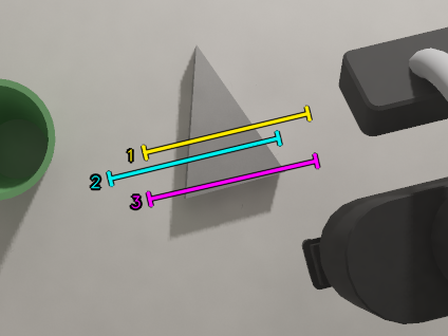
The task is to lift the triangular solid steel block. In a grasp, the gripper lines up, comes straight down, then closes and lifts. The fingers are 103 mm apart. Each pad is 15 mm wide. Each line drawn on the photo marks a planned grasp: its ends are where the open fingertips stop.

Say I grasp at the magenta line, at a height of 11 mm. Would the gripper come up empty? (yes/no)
no
